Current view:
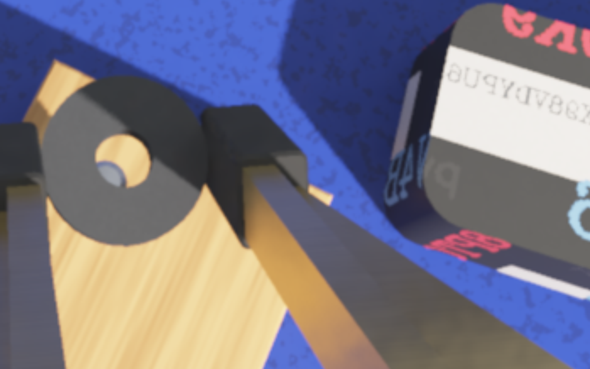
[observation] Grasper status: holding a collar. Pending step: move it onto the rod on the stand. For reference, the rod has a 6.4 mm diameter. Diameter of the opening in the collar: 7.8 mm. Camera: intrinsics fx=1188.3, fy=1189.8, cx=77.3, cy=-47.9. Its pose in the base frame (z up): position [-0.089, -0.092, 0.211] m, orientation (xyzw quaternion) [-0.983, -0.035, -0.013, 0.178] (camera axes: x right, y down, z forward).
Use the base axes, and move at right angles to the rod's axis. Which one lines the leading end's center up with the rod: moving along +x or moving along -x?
-x
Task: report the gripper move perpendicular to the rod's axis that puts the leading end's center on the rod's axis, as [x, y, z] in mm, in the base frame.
[-2.1, -2.5, 0.0]
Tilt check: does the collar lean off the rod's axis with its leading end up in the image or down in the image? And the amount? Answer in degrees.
up, 3.2°
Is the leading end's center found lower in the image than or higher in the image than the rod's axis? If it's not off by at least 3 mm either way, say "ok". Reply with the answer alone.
ok
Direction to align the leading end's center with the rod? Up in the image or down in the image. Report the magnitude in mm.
down, 2.4 mm
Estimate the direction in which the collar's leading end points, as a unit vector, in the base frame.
[0.00, 0.06, -1.00]
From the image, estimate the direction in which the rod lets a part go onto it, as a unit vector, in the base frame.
[0.00, 0.00, -1.00]
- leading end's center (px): [121, 163]
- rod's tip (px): [105, 181]
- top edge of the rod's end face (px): [105, 166]
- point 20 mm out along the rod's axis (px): [114, 154]
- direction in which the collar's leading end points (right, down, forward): [-0.03, 0.30, 0.95]
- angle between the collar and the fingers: 23.7°
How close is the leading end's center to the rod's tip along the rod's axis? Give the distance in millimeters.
Unclear when looking along the axis: probably 0 to 12 mm. A look from the side would help.
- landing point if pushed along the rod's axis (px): [121, 164]
